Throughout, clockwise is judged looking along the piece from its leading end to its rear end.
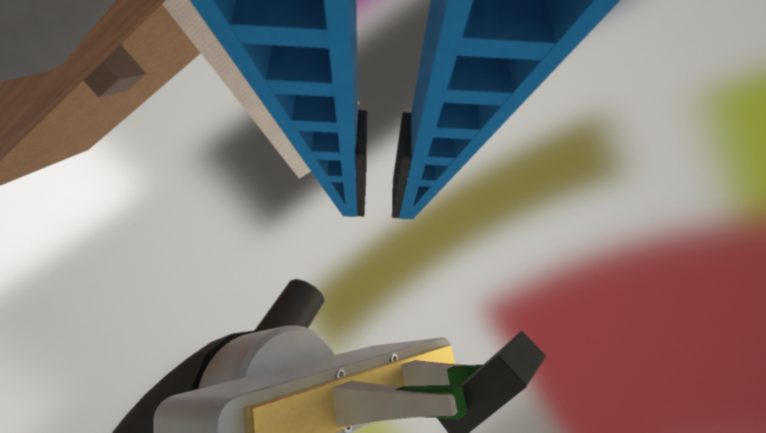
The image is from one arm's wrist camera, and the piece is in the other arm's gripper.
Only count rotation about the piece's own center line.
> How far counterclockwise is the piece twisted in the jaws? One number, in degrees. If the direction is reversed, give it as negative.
10
